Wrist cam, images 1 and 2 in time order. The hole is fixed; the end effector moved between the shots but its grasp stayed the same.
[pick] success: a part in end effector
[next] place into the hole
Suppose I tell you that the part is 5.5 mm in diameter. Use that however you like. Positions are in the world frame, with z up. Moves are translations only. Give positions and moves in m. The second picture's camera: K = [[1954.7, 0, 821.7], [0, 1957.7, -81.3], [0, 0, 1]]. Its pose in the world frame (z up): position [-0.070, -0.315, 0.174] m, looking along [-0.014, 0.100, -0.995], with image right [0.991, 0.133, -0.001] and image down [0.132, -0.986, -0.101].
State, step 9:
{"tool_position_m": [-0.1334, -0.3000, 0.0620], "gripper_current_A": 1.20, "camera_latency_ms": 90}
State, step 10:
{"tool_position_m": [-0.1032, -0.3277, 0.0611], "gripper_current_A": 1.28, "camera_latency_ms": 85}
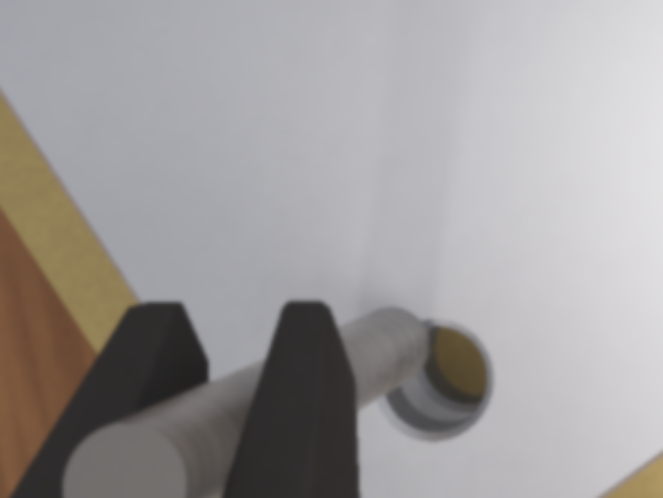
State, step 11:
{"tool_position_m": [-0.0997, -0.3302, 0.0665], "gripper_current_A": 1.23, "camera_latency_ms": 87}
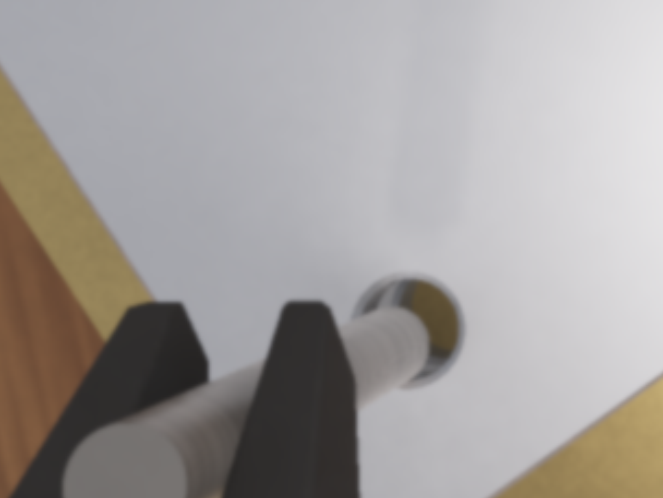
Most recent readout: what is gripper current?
1.23 A

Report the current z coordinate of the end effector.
0.0665

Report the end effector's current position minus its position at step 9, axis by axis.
[0.0337, -0.0302, 0.0045]
